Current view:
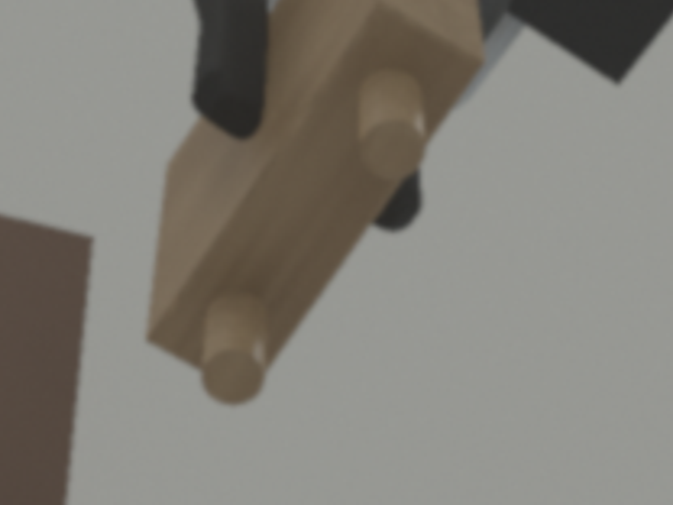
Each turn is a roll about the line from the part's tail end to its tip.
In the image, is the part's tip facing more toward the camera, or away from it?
Toward

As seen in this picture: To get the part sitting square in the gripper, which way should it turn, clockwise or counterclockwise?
Clockwise

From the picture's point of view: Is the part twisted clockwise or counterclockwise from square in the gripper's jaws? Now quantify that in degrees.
2.2 deg counterclockwise

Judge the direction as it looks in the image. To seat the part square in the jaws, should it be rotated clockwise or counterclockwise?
Clockwise
